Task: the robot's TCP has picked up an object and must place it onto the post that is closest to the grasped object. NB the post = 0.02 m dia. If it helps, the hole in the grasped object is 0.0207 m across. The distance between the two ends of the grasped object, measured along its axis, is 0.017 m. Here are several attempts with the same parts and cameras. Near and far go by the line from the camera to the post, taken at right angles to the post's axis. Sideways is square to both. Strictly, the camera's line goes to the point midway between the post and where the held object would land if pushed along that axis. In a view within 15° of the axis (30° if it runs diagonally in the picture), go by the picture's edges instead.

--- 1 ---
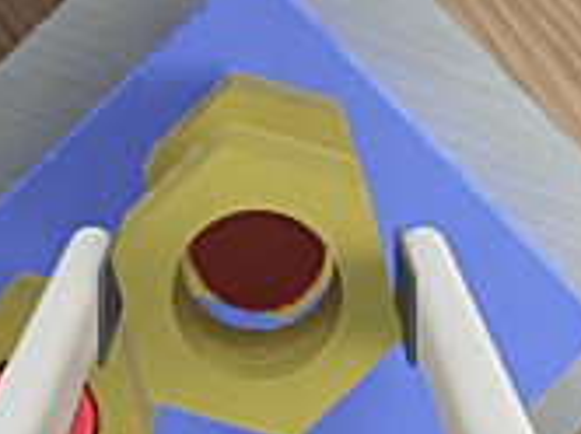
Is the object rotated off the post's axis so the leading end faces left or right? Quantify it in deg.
0°

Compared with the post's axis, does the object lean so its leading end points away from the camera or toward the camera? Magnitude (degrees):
0°

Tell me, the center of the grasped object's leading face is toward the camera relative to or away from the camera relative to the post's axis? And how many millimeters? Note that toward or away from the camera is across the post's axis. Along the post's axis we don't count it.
0.0 mm
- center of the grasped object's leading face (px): [257, 252]
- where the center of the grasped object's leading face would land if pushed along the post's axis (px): [258, 243]

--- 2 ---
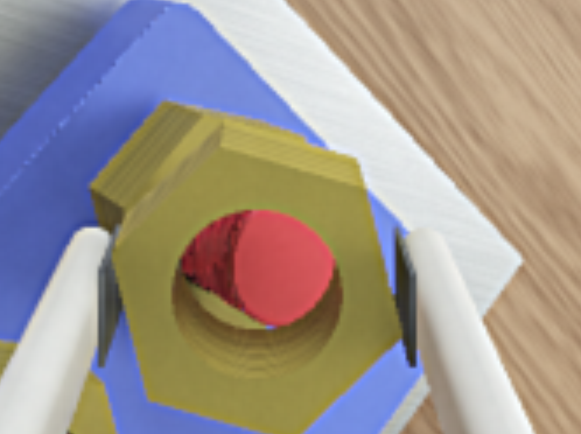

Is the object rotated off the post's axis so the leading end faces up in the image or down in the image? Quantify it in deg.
up, 15°

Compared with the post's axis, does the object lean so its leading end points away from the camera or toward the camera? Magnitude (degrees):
away, 22°

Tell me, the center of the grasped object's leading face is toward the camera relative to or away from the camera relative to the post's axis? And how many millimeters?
toward, 10.0 mm
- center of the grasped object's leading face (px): [257, 252]
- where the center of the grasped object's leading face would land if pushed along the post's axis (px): [232, 238]
